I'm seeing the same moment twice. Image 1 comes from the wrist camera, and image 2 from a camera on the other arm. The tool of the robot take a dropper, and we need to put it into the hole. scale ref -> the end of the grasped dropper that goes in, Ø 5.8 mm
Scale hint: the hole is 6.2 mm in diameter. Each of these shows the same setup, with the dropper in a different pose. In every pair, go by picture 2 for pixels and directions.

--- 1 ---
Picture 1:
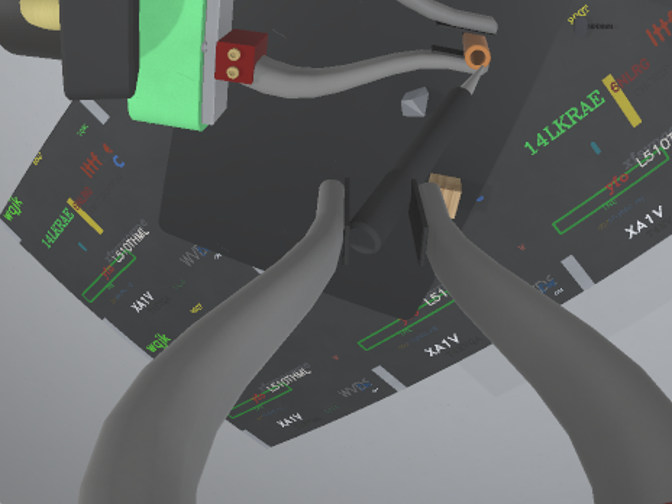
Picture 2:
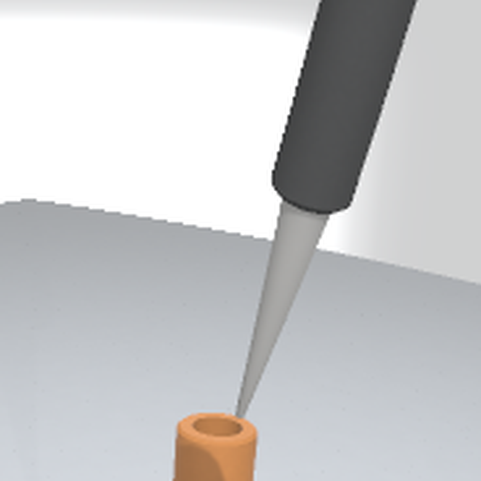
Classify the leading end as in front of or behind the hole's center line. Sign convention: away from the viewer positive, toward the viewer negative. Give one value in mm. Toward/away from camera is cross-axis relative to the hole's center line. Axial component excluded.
3

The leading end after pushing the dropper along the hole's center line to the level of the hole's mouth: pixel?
(239, 419)

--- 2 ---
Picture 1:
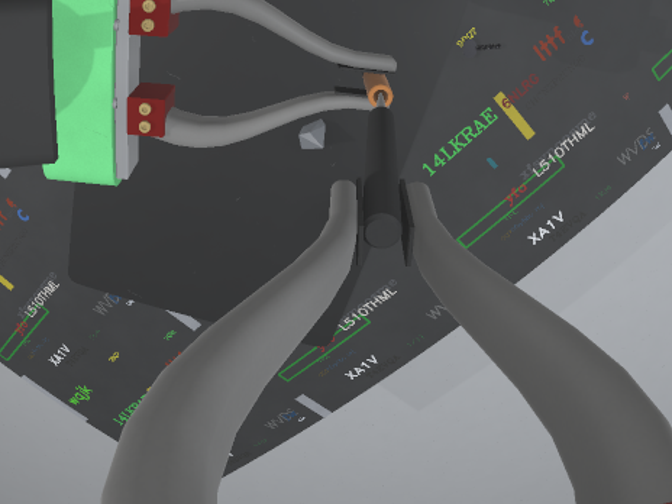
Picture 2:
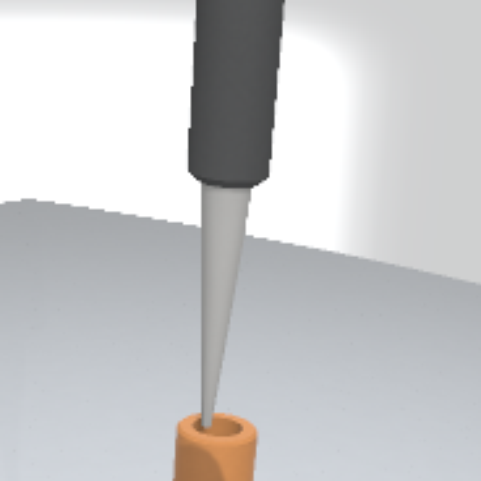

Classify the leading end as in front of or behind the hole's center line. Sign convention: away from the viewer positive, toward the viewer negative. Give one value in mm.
0

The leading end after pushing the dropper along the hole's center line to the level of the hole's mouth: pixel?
(206, 426)

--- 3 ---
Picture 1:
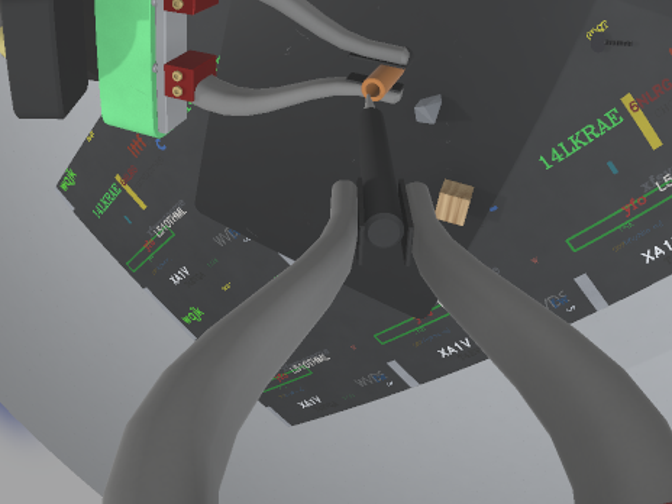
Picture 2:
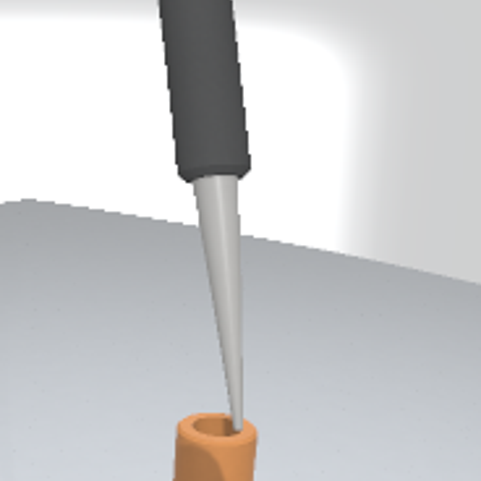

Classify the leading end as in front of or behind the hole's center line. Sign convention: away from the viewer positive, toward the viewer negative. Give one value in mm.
-1

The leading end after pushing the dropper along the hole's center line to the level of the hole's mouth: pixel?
(238, 432)

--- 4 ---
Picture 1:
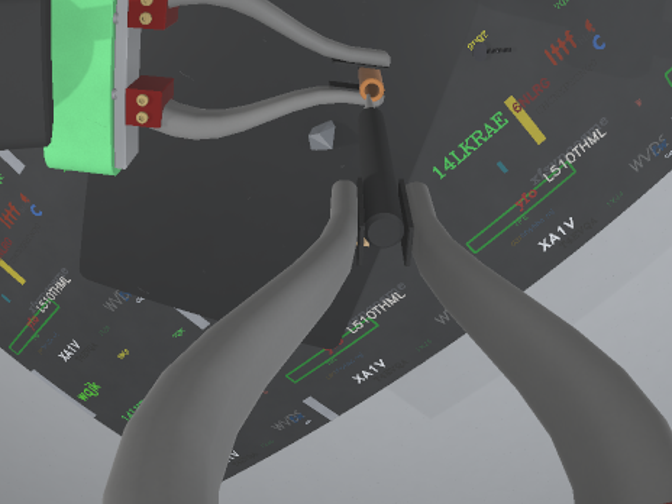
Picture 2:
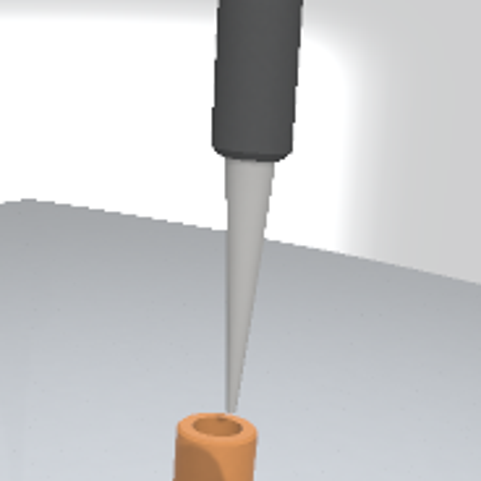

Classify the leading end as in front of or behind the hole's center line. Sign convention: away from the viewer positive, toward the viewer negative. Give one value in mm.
-1

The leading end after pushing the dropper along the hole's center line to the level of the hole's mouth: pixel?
(229, 431)

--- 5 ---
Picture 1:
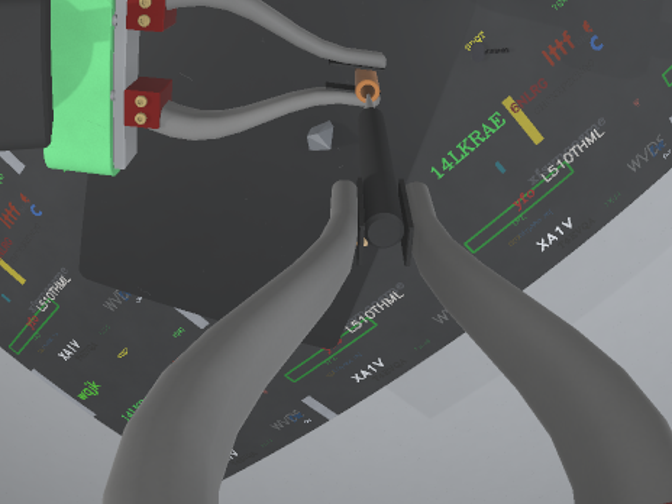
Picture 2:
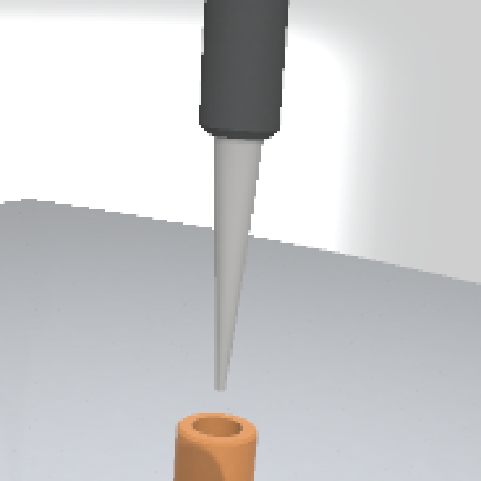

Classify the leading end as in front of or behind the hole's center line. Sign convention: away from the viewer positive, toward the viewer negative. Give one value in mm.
0

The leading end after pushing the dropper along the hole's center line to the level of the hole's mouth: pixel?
(217, 426)
